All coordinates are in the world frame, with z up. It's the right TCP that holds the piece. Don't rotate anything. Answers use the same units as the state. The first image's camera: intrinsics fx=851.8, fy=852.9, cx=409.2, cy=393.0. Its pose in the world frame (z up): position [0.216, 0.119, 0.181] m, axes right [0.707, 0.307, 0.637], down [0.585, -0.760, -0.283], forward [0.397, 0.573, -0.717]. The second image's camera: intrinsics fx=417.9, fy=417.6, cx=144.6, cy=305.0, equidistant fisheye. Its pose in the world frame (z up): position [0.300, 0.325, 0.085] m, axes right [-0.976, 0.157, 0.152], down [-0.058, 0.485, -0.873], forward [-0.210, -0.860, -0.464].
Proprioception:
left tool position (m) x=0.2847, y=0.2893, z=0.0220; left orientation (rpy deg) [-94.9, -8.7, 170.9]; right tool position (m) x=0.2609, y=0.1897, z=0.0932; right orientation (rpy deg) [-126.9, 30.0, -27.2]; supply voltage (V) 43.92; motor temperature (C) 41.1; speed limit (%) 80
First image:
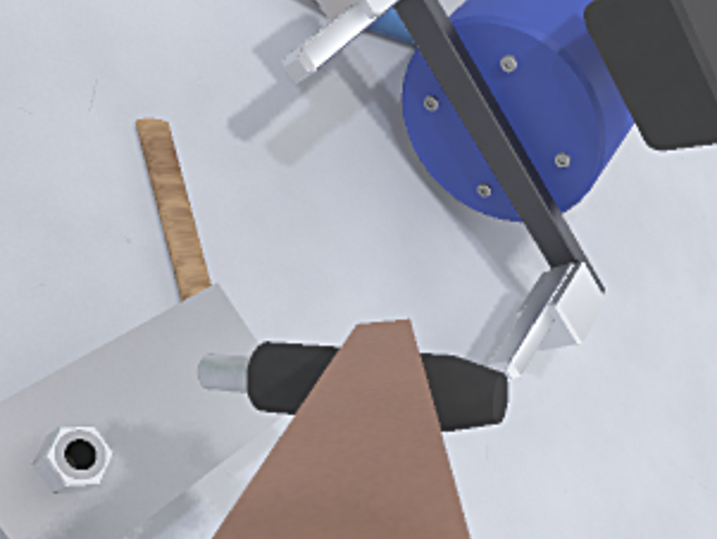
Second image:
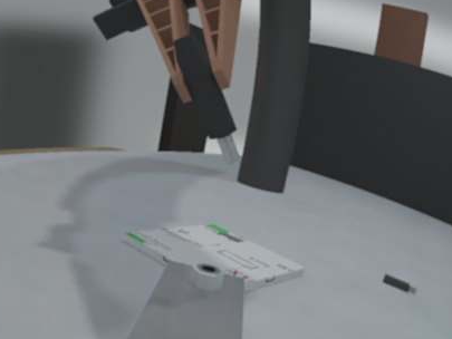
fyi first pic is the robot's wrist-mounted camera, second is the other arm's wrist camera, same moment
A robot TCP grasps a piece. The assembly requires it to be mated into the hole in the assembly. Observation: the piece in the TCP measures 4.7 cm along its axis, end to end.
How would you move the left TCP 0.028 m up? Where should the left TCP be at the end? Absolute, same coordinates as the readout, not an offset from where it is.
x=0.2847, y=0.2893, z=0.0500
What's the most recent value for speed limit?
80%
